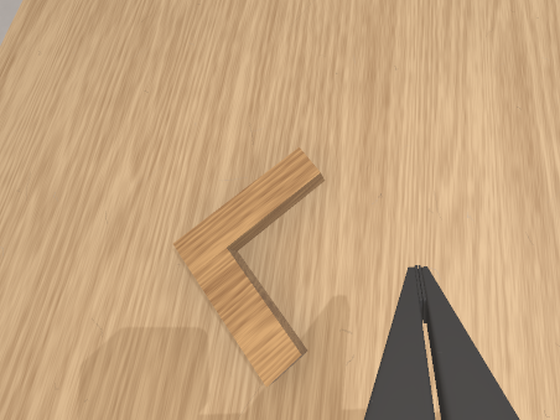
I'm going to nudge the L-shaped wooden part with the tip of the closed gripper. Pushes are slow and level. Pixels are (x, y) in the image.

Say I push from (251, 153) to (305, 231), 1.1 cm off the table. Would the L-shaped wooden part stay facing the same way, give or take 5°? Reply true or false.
false

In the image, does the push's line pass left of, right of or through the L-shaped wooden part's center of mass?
Right of it

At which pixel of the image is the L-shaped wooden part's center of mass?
(252, 253)

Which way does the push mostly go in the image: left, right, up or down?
down
